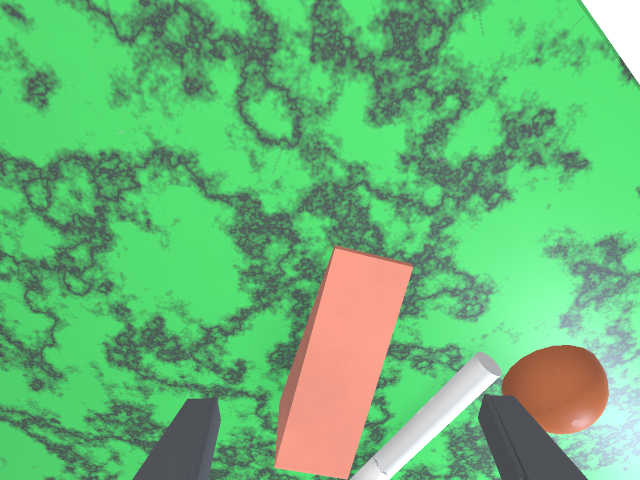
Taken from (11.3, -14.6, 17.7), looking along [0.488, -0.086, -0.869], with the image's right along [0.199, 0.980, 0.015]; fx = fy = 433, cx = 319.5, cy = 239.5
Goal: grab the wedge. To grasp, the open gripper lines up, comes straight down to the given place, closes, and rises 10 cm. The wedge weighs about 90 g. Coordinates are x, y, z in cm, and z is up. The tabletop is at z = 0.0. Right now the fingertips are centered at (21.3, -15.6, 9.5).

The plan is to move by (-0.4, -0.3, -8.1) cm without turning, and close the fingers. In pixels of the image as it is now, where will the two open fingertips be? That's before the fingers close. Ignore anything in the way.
(243, 248) and (410, 247)

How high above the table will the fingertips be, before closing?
1.4 cm

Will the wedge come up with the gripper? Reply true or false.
false

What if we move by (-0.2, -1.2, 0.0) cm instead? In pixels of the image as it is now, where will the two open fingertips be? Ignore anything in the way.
(174, 409) and (436, 407)

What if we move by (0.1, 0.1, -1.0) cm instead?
(230, 381) and (472, 379)

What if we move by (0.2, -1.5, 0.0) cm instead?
(169, 421) and (425, 418)

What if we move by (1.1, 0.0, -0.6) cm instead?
(234, 416) and (474, 413)

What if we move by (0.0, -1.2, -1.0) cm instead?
(187, 384) and (429, 382)
